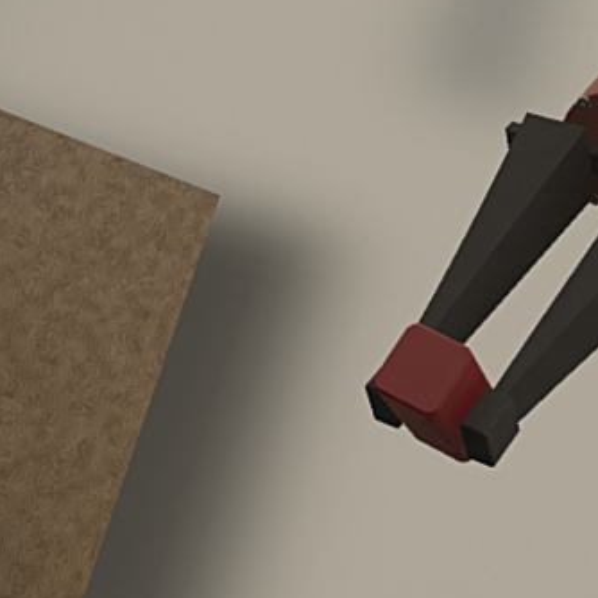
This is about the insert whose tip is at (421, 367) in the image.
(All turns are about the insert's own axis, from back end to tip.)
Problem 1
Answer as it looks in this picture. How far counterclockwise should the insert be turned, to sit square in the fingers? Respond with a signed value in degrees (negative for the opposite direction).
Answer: 4
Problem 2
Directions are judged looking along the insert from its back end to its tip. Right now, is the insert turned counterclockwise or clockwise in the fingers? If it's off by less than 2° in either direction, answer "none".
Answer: Counterclockwise
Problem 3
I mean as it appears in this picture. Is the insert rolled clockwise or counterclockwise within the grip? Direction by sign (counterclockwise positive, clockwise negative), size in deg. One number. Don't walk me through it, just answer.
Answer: -4
